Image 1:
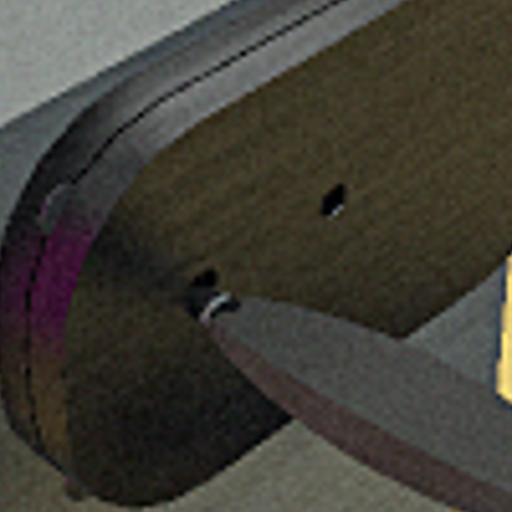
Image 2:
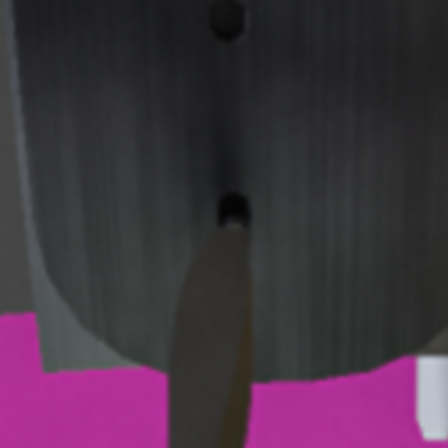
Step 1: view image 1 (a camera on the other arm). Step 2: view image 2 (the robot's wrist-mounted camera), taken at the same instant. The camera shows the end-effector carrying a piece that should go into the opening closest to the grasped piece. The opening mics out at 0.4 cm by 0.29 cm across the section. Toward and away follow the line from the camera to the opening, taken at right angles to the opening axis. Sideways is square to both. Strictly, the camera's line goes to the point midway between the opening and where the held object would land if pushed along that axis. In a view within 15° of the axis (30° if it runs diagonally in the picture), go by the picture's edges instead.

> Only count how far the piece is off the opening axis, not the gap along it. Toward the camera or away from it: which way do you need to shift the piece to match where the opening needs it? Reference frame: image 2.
Toward
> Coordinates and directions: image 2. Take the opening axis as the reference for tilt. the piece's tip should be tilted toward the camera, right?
no
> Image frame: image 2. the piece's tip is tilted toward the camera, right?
yes
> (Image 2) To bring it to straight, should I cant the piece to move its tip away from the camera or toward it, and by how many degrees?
Tip away from the camera, 2°
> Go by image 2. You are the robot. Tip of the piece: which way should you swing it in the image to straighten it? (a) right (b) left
b
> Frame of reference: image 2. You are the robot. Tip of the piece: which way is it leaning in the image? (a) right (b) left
a
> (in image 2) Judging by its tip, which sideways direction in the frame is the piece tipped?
Right
